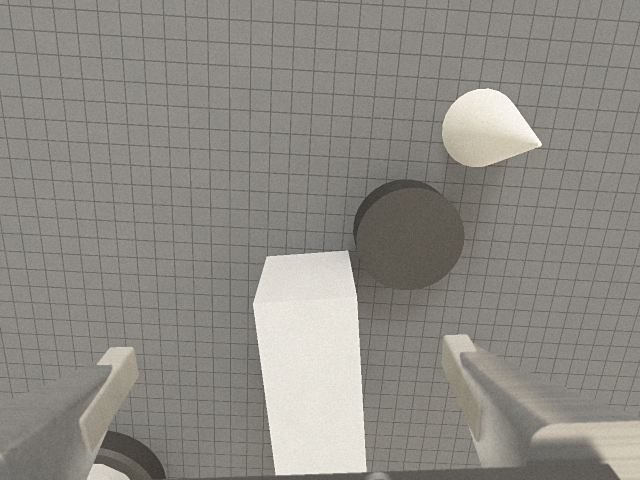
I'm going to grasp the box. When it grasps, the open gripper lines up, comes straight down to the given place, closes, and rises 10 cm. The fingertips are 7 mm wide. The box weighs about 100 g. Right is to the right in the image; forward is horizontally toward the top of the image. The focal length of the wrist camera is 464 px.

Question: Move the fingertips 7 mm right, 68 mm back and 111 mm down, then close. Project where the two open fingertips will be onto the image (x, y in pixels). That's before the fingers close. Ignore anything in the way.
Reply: (239, 355) and (391, 350)

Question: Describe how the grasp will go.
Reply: It's held firmly, and lifts cleanly.

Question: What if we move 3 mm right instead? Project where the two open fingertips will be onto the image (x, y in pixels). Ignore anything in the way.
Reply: (147, 361) and (452, 350)

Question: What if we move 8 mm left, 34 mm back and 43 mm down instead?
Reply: (169, 376) and (385, 368)

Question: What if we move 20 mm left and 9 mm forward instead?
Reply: (57, 331) and (369, 319)
